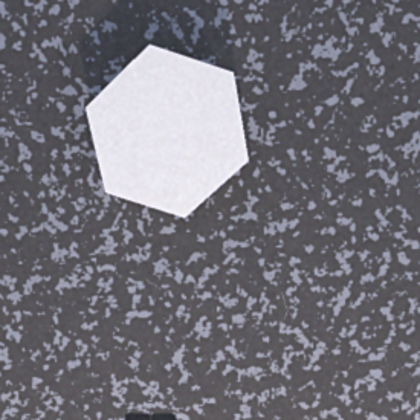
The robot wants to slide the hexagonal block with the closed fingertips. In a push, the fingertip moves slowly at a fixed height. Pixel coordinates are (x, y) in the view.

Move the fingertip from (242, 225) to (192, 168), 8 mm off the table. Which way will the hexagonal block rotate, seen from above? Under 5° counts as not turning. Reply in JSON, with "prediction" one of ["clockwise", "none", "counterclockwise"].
{"prediction": "none"}
